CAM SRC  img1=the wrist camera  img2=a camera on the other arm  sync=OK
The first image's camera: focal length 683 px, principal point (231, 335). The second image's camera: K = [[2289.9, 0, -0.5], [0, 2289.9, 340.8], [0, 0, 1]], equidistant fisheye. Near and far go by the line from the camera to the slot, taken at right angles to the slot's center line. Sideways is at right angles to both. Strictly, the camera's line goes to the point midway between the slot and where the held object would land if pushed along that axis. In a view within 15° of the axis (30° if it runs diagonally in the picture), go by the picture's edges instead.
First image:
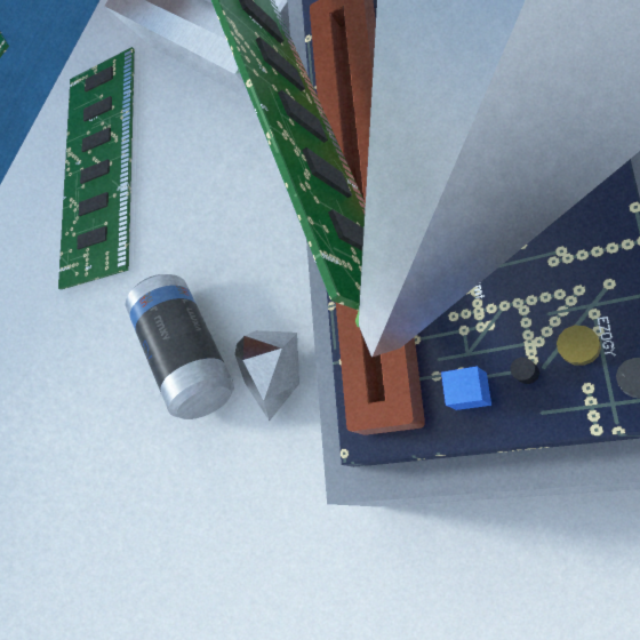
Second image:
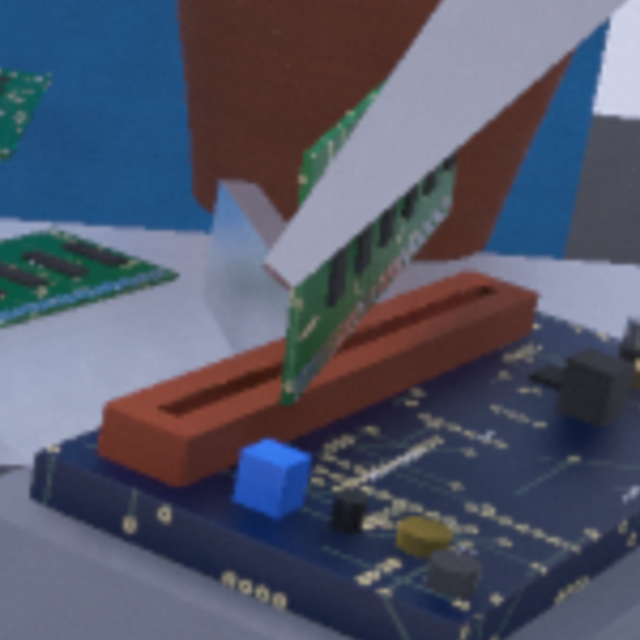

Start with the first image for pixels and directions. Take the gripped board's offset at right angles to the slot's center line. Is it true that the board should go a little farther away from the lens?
No
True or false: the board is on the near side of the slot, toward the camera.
False
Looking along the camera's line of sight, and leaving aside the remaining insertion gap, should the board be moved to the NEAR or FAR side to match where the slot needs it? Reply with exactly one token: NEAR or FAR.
NEAR
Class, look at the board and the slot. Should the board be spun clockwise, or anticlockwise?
clockwise
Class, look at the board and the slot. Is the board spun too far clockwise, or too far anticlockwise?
anticlockwise
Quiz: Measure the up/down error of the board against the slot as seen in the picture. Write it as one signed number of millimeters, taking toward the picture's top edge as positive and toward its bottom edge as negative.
+4 mm
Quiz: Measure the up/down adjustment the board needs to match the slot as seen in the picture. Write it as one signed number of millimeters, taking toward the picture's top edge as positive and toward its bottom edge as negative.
-4 mm
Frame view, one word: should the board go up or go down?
down
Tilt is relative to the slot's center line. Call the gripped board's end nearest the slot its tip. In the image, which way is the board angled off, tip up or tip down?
Tip up
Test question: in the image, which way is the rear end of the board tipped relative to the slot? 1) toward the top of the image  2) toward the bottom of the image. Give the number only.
2
